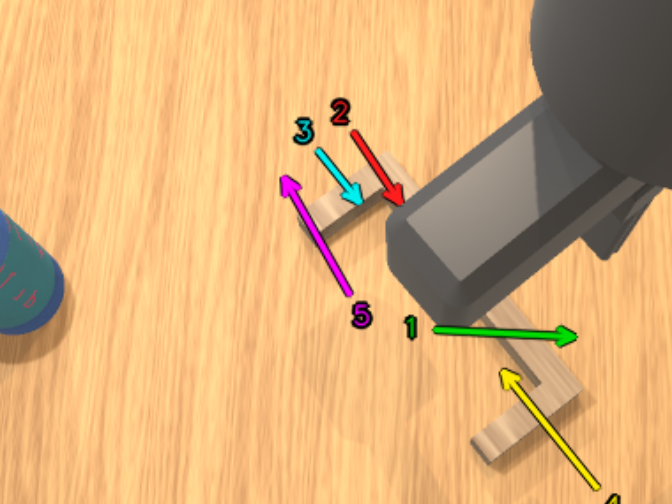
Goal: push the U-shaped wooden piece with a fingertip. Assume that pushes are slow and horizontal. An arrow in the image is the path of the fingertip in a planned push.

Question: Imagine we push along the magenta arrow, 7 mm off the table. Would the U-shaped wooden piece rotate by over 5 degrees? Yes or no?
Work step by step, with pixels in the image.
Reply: The push goes from [349, 293] to [284, 178].
In the image, it goes mostly up.
The center of mass is at [454, 291].
The push's line passes left of the center of mass.
Pushing up, left of the center of mass, turns it clockwise.
Answer: Yes
